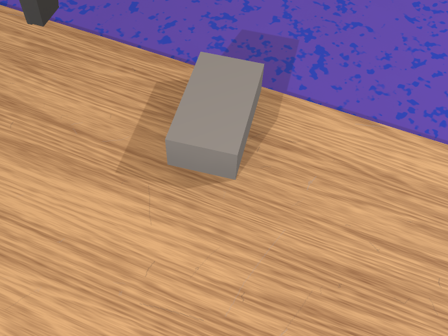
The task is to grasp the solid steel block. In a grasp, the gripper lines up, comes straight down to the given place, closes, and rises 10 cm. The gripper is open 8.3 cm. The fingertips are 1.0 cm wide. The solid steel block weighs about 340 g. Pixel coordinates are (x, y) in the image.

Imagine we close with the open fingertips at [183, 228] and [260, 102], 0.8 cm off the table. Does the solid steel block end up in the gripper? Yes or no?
No
